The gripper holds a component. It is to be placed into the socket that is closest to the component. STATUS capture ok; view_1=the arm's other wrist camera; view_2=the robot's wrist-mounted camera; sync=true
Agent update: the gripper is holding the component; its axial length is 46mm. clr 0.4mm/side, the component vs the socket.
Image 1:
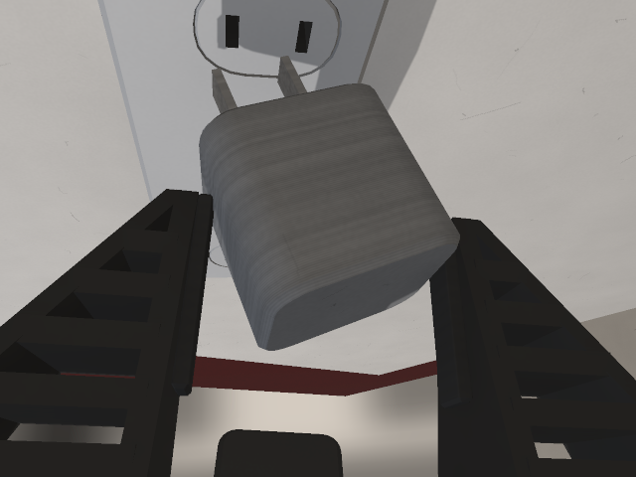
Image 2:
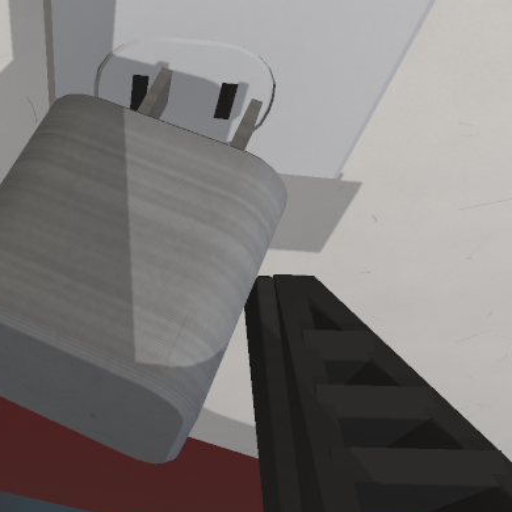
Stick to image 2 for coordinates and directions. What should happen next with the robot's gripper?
Swing the component's back end 19° to the right, pivoting on its tip. Move the component 4 mm to the left and 5 mm further from the camera. Then guide it straight in.
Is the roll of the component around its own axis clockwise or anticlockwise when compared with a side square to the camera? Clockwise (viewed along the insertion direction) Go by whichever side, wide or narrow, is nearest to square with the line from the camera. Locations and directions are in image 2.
Anticlockwise
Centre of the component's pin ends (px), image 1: [249, 74]
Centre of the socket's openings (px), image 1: [268, 34]
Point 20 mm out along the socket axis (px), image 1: [272, 124]
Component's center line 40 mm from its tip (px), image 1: [339, 264]
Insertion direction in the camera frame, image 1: [-0.07, -0.90, 0.44]
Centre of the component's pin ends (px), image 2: [208, 99]
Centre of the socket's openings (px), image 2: [182, 97]
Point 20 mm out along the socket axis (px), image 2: [174, 209]
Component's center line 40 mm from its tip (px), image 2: [82, 342]
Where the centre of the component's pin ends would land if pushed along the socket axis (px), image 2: [209, 73]
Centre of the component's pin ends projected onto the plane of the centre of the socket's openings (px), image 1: [249, 54]
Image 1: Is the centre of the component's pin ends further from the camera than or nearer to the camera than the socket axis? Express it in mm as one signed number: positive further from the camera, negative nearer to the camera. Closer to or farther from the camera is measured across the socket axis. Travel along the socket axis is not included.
5
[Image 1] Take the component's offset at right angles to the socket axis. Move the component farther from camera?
No
